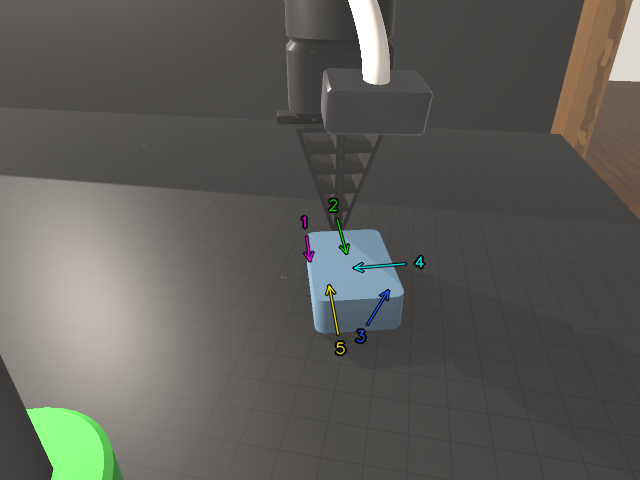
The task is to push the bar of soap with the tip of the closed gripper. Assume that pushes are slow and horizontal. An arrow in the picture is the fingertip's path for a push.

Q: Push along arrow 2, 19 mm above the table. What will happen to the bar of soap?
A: It slides along with almost no turn.
